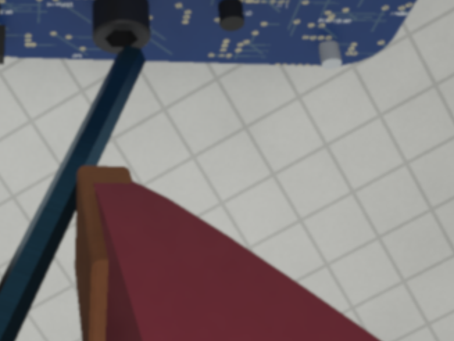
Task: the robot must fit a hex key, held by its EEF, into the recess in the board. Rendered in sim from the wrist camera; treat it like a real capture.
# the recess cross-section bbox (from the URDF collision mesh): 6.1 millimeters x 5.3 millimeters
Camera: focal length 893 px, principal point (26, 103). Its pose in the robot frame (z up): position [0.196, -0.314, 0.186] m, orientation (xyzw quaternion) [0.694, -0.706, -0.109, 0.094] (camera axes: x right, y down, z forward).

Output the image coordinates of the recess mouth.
(121, 38)
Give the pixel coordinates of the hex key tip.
(132, 56)
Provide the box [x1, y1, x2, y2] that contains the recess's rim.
[105, 30, 137, 47]
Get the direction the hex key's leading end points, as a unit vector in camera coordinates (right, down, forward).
[0.35, -0.56, 0.75]
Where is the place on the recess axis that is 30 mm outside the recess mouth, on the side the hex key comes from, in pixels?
(126, 190)
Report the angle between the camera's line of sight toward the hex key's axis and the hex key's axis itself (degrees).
35
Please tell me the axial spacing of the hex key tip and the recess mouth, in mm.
2.8
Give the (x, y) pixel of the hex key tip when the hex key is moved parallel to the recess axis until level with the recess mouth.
(131, 43)
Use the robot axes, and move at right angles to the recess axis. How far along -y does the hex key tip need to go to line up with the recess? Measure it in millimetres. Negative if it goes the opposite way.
-2.0
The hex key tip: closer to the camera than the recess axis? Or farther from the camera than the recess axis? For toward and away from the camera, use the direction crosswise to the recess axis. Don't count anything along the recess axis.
farther
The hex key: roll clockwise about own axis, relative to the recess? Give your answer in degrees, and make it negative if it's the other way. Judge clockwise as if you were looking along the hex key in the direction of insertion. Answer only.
0
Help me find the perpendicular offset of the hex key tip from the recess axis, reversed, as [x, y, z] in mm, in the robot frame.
[1.1, 2.0, 0.9]
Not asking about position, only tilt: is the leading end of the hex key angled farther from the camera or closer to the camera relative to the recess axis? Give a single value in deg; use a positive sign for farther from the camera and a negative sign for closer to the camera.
+24
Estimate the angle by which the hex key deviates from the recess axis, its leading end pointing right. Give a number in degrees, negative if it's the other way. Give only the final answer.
+16
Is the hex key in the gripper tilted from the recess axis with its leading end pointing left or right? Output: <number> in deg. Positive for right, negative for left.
+16
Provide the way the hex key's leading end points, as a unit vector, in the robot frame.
[0.32, -0.34, -0.89]
